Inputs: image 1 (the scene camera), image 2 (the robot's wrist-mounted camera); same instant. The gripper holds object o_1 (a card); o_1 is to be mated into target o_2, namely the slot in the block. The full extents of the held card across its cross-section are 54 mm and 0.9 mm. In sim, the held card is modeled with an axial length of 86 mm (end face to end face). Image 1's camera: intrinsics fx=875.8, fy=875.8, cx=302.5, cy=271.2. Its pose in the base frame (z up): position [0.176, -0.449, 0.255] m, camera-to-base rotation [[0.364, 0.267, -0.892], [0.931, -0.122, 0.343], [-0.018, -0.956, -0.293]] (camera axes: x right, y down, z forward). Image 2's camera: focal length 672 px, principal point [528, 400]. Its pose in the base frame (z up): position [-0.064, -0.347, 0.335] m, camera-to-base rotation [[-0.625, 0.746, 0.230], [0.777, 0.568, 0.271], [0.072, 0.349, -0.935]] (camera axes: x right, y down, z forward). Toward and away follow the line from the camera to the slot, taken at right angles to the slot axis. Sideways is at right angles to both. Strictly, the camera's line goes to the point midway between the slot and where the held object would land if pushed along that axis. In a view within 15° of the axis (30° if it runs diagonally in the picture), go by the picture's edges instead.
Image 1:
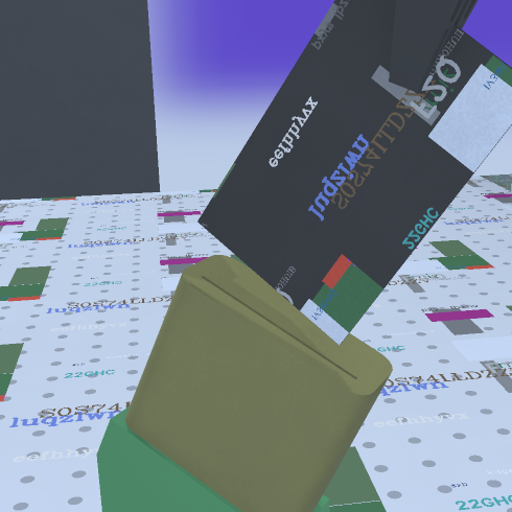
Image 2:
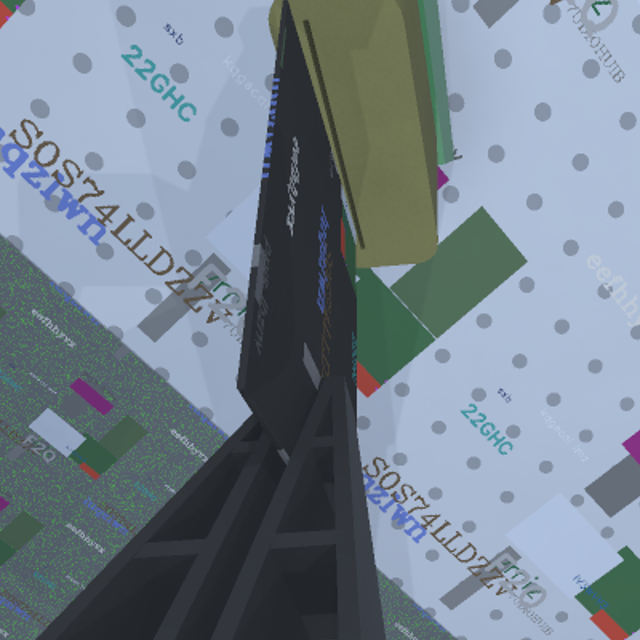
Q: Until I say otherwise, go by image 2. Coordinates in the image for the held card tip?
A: [325, 134]
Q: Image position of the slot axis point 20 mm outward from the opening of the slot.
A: [328, 193]
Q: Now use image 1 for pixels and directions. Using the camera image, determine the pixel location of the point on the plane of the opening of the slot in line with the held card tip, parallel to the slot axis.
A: [254, 310]
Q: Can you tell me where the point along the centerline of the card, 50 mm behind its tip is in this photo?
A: [365, 140]
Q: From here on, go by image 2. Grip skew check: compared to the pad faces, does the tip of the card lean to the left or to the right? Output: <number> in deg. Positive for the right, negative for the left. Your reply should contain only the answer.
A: -4.8
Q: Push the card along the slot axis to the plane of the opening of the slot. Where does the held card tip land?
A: [330, 113]
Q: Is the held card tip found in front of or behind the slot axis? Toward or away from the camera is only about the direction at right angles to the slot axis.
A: in front
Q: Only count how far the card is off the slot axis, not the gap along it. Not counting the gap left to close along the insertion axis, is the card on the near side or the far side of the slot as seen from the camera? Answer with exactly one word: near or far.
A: near
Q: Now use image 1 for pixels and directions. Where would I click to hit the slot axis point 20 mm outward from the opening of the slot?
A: [304, 269]
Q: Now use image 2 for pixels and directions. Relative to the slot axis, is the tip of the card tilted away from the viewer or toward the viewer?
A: toward
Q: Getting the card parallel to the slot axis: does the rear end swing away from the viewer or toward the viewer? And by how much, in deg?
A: toward, 7.0°
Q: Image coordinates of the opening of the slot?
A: [338, 149]
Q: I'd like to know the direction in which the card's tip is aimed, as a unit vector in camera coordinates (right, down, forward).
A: [-0.15, -0.82, 0.56]
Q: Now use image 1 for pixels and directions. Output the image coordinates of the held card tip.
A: [267, 282]
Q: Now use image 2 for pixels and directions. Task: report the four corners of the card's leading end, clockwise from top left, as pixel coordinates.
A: [285, 8], [290, 7], [354, 228], [351, 228]
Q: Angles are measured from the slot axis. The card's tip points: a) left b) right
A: a
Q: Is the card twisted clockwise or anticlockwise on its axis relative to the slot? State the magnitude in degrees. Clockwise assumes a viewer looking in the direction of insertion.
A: clockwise, 0.1°
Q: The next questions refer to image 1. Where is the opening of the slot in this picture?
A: [277, 326]
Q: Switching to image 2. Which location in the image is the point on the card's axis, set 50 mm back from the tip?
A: [318, 309]
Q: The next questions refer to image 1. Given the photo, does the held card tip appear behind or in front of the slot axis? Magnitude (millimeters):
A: behind, 2.6 mm
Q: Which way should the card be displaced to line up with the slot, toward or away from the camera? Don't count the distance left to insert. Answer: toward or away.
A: toward
